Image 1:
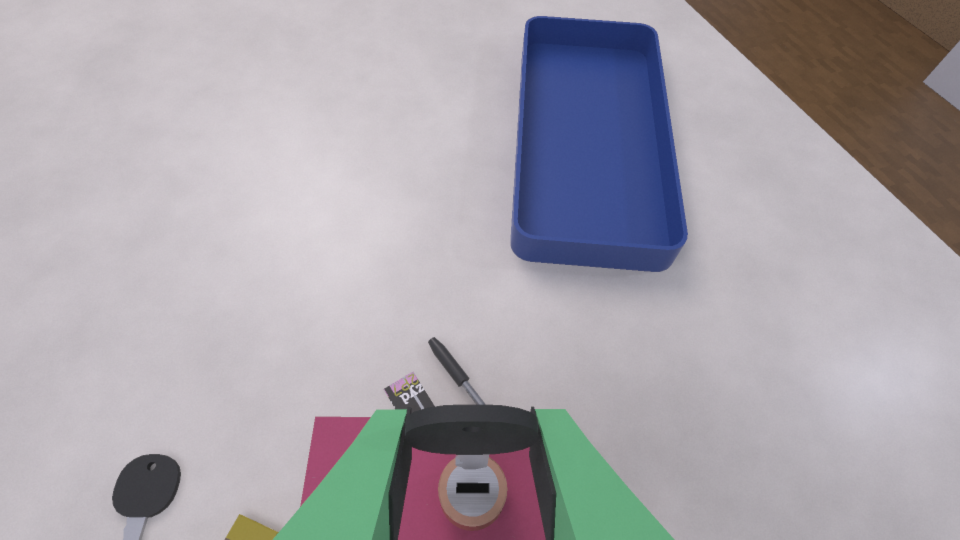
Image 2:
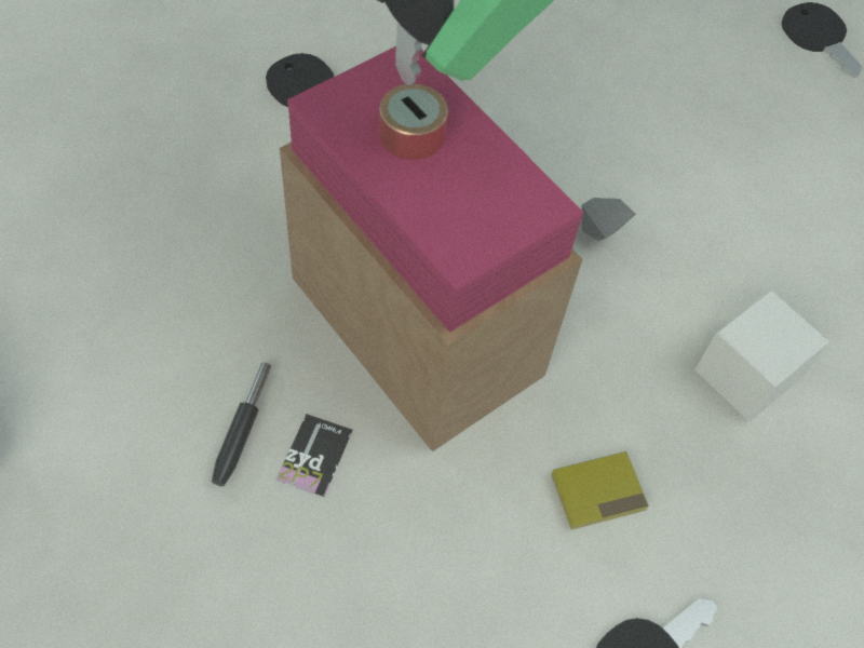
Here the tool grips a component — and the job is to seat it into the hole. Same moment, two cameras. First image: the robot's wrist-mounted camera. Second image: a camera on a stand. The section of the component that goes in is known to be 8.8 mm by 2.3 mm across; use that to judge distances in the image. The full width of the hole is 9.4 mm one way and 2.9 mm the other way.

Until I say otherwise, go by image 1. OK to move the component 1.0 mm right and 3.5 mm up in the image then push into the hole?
No. That move goes the wrong way. Move the component 1.0 mm right and 3.5 mm down in the image. Then slide it straight in.
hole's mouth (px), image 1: [472, 488]
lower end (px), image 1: [469, 464]
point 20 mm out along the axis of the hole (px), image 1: [473, 474]
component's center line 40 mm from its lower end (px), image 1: [472, 422]
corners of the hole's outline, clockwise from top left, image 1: [456, 482], [489, 482], [489, 493], [456, 493]
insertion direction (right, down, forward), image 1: [-0.03, 0.52, 0.85]
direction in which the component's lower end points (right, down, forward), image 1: [-0.03, 0.52, 0.85]
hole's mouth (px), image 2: [414, 108]
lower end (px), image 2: [408, 81]
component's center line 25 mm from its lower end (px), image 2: [412, 10]
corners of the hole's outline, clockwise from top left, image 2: [400, 100], [408, 95], [427, 116], [419, 120]
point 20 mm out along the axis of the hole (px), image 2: [417, 57]
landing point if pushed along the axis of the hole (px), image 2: [406, 115]
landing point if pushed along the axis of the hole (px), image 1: [469, 475]
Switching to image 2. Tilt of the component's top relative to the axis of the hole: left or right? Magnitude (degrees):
0°
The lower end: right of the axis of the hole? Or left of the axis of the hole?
left
